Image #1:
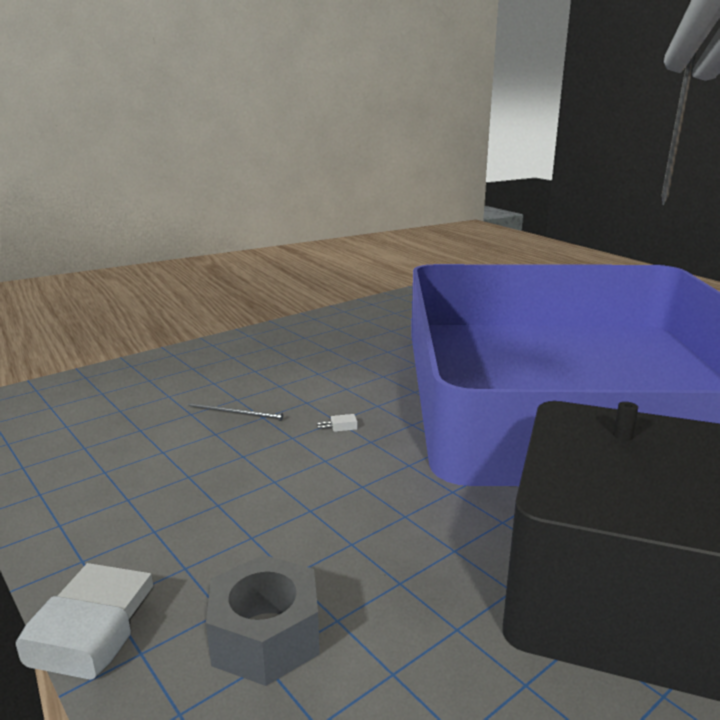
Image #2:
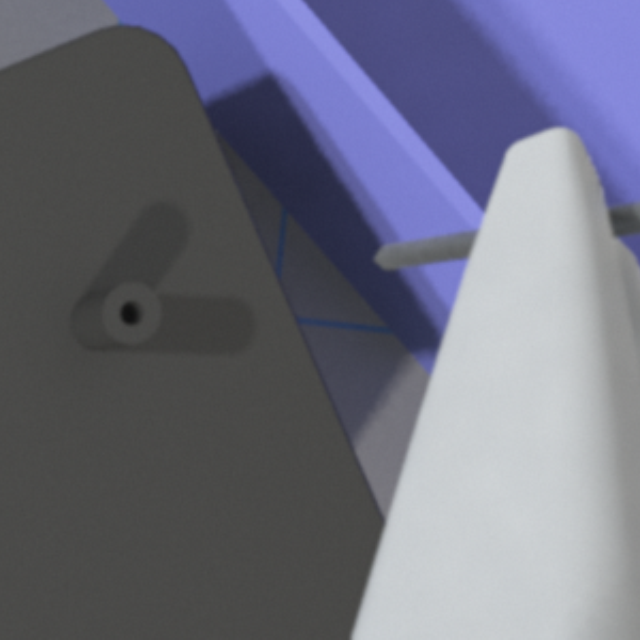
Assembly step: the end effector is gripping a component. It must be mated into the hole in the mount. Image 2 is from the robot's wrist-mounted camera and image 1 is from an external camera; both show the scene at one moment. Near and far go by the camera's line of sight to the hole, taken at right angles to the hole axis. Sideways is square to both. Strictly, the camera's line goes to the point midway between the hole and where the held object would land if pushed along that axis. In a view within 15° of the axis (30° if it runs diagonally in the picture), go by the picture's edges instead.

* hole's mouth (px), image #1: [628, 405]
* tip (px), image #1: [663, 205]
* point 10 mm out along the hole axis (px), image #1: [633, 378]
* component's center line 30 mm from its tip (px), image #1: [684, 94]
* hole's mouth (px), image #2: [131, 313]
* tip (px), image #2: [375, 259]
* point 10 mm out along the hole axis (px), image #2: [162, 305]
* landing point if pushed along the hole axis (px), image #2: [115, 320]
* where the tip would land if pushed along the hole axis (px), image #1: [628, 408]
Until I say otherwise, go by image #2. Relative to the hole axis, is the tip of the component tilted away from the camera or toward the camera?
away
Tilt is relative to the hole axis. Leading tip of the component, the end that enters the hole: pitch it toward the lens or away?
Toward the lens
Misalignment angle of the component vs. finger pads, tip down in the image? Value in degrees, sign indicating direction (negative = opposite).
15
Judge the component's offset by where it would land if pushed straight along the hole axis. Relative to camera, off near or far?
Near
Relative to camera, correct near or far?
Far
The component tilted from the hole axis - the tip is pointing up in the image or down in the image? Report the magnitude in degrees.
up, 1 deg
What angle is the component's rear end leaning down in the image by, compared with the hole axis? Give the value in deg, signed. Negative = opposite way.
1
